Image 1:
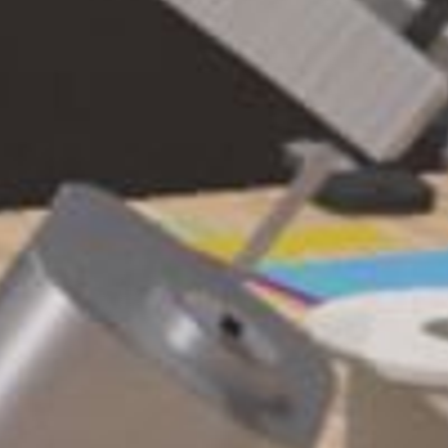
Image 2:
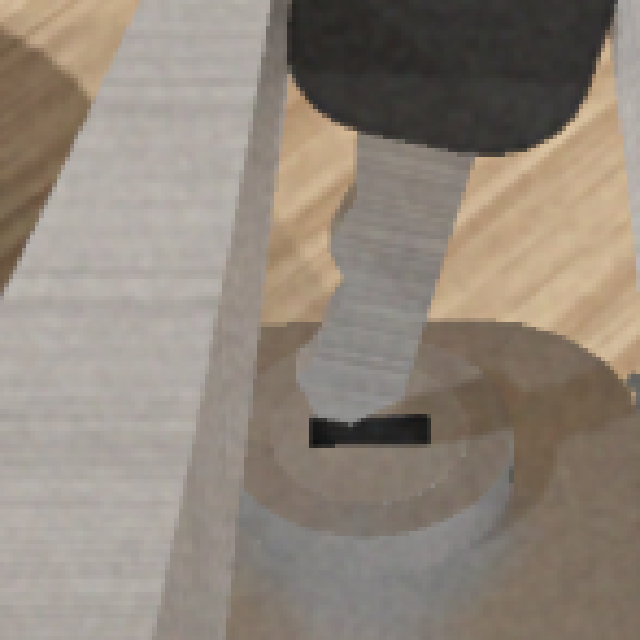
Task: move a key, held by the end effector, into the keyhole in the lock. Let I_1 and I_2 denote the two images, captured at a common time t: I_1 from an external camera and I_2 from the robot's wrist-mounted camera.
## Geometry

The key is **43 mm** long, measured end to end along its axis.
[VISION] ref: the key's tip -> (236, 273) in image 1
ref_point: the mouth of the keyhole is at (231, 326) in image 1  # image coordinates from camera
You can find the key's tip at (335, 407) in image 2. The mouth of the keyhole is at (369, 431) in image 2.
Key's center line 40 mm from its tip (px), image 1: (419, 35)
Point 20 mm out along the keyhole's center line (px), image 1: (327, 197)
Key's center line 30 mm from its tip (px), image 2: (438, 47)
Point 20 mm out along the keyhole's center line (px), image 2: (365, 201)
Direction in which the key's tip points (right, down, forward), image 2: [-0.24, 0.88, 0.41]
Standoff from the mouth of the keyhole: 5.1 mm
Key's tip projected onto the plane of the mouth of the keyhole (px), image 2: (336, 464)
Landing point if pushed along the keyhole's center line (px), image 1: (212, 306)

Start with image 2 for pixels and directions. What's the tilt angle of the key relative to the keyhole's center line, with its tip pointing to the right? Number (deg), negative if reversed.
-14

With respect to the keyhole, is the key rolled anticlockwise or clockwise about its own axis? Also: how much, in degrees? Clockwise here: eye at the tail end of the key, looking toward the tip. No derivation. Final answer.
Clockwise, 2°

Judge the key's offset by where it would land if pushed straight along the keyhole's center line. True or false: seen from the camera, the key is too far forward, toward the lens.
True

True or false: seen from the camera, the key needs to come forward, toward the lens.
False
